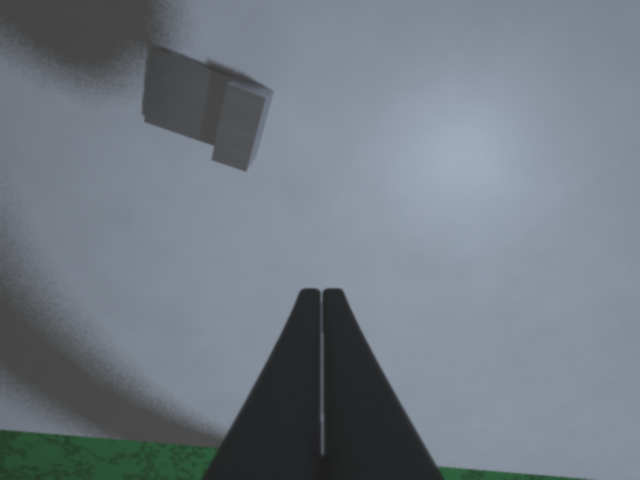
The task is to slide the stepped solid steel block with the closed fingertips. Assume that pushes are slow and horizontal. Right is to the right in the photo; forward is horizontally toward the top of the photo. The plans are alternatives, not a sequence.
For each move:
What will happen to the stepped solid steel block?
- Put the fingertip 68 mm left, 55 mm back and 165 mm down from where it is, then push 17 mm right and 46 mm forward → It slides, and turns counterclockwise by about 15° (seen from above).
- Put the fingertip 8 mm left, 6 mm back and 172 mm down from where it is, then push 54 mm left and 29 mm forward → It slides, and turns counterclockwise by about 20° (seen from above).
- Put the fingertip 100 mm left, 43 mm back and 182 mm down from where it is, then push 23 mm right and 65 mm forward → It slides, and turns clockwise by about 30° (seen from above).
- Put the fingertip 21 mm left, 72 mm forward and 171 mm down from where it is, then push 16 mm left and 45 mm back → It slides, and turns clockwise by about 15° (seen from above).
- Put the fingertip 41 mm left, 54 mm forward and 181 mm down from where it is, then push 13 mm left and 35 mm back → It slides, and turns clockwise by about 25° (seen from above).
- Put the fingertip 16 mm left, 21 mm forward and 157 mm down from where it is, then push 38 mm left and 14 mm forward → It slides, and turns counterclockwise by about 30° (seen from above).
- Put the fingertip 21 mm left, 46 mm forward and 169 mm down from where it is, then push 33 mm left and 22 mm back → It slides, and turns clockwise by about 15° (seen from above).
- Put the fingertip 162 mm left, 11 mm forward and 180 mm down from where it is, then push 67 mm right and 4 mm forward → It slides along with almost no turn.
